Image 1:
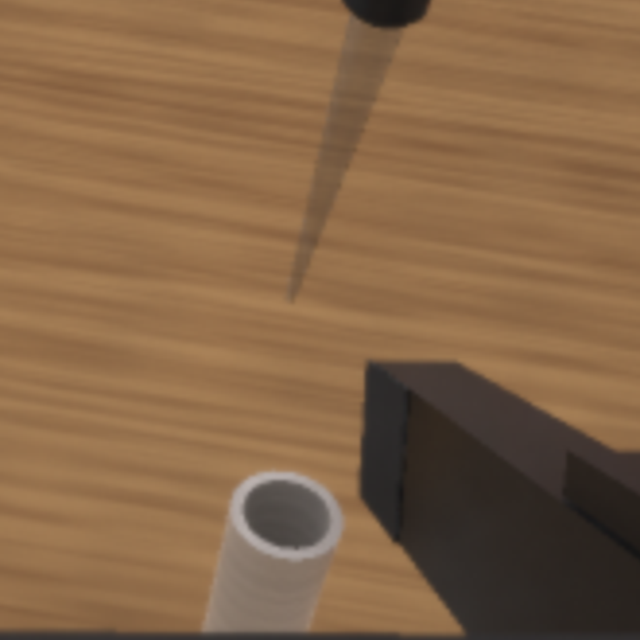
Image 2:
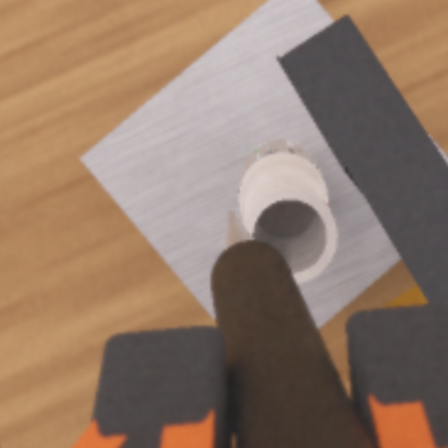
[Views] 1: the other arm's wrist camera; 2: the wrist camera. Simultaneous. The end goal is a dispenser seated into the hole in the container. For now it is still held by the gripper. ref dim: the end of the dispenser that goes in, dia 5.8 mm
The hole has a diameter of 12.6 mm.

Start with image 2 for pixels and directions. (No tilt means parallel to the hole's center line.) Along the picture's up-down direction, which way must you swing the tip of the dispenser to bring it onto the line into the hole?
Downward
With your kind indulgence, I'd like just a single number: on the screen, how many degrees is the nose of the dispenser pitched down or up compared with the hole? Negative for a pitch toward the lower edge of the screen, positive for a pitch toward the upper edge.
+3°
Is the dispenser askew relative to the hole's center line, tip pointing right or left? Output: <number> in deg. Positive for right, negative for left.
-4
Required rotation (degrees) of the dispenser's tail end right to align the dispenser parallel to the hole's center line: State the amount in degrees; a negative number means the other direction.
-4
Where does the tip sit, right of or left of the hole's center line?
Left
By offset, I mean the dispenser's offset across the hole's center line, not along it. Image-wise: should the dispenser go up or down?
Down
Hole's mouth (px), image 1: (286, 513)
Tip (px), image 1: (289, 300)
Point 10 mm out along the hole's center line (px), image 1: (300, 465)
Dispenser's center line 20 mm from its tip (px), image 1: (329, 174)
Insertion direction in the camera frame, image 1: [-0.08, 0.71, 0.70]
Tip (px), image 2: (230, 213)
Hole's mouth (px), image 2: (289, 236)
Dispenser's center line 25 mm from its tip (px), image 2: (241, 249)
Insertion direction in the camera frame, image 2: [0.00, 0.02, 1.00]
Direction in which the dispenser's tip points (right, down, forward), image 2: [-0.08, -0.03, 1.00]
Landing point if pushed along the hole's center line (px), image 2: (234, 192)
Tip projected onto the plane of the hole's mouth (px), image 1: (253, 453)
